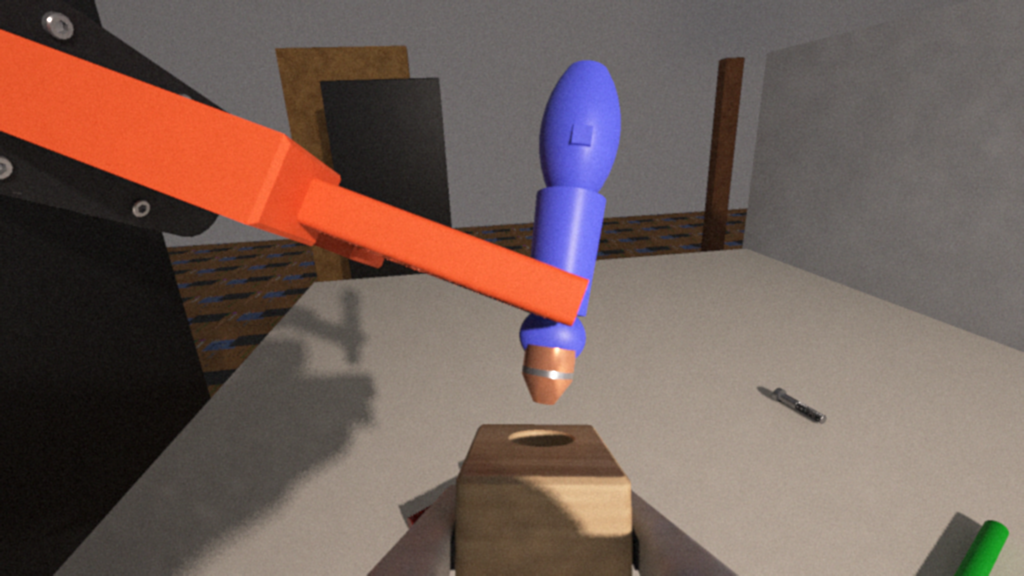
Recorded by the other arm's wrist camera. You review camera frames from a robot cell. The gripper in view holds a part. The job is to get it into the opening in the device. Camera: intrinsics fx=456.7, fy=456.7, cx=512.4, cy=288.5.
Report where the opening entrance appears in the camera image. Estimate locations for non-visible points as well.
(541, 437)
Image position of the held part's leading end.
(543, 402)
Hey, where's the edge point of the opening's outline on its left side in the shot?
(510, 437)
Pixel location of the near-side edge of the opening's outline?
(541, 446)
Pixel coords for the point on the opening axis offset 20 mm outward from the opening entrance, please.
(541, 339)
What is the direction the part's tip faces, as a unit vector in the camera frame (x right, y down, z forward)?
[-0.14, 0.99, -0.08]
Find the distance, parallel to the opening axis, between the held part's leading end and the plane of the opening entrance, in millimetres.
5.9 mm
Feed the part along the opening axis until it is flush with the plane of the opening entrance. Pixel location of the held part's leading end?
(543, 429)
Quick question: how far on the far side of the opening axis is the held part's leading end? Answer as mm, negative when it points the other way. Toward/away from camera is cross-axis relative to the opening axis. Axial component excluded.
7.3
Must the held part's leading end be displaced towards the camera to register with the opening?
Yes
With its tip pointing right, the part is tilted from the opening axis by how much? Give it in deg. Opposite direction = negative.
-8
